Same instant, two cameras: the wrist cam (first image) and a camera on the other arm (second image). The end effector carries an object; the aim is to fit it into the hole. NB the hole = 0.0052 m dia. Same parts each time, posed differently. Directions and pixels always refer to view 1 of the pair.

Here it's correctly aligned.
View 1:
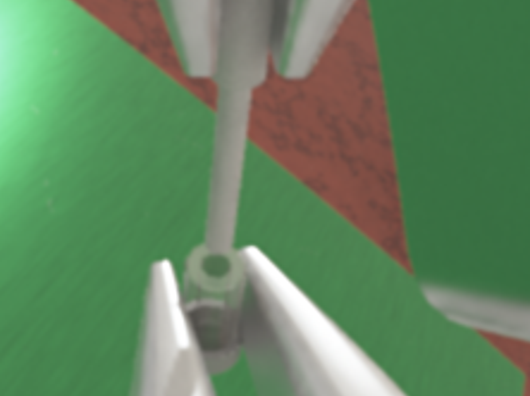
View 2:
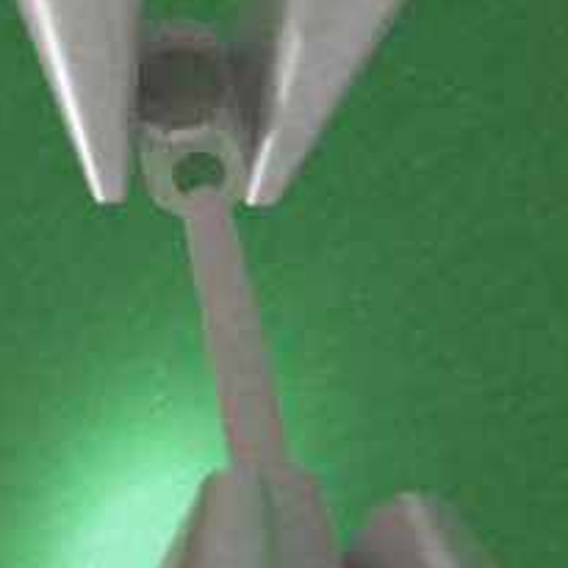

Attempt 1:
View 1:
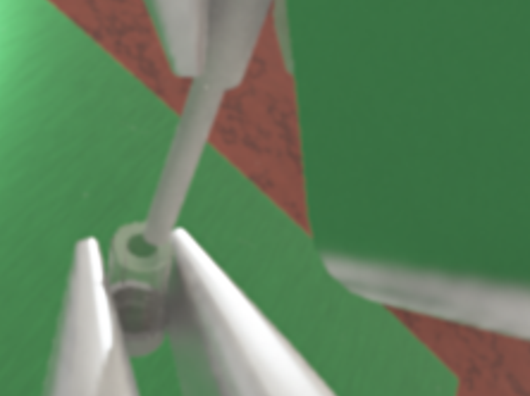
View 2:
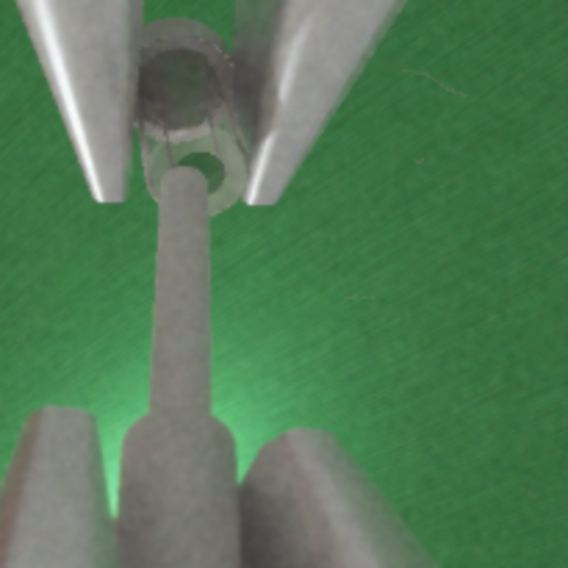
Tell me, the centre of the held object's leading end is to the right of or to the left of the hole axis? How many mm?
right, 1.9 mm
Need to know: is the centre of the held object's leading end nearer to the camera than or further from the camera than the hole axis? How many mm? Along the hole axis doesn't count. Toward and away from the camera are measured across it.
0.0 mm
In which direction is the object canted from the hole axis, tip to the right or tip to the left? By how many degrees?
left, 6.9°
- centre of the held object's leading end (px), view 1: [155, 235]
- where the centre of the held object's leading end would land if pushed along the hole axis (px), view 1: [153, 247]

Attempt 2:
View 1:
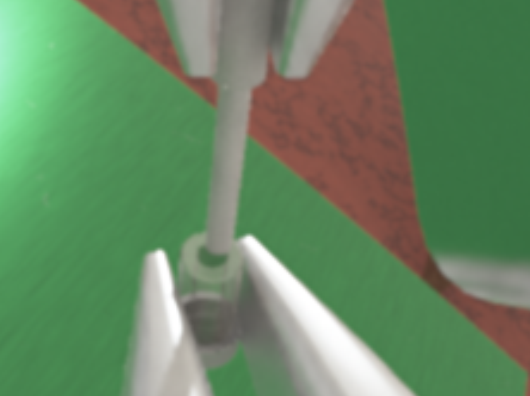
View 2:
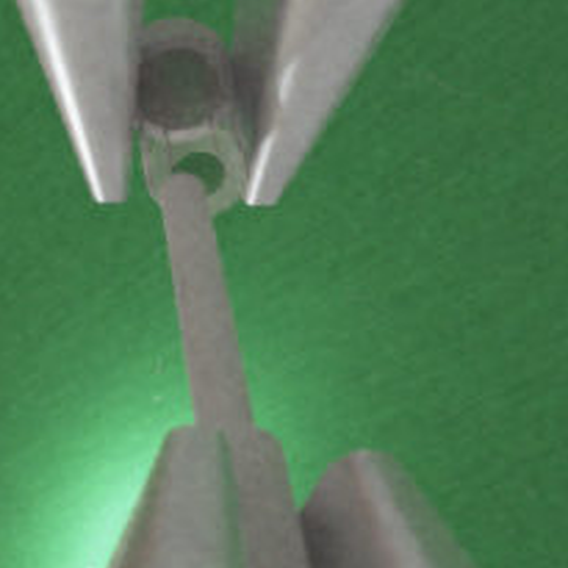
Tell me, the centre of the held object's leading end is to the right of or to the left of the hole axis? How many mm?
right, 0.8 mm
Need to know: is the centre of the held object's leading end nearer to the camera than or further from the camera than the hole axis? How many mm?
further, 2.2 mm
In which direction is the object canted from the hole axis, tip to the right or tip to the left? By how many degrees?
0.0°
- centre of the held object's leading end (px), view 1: [218, 245]
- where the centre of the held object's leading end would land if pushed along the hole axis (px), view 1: [218, 245]

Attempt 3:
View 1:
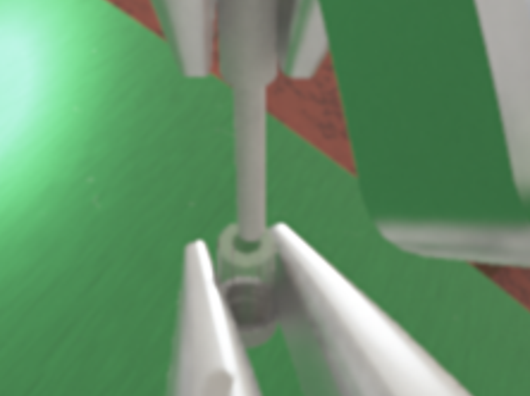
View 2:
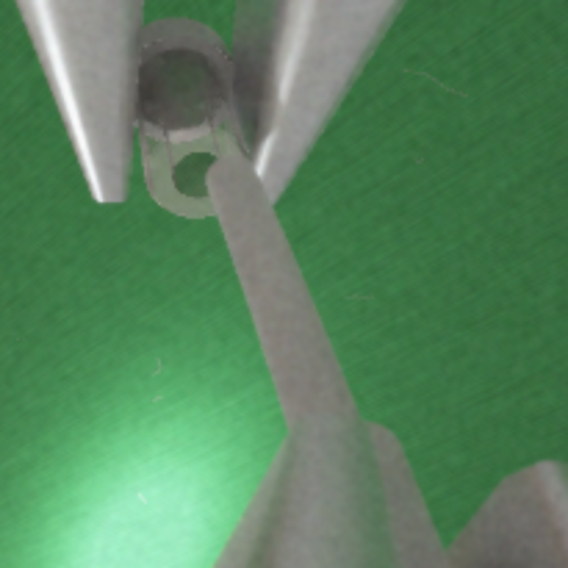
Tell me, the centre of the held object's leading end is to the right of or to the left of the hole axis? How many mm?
right, 0.7 mm
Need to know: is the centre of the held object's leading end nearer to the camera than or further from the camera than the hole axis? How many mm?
nearer, 5.9 mm
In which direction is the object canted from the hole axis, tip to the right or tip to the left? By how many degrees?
right, 1.3°
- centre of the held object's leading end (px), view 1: [251, 231]
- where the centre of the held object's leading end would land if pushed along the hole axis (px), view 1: [249, 268]
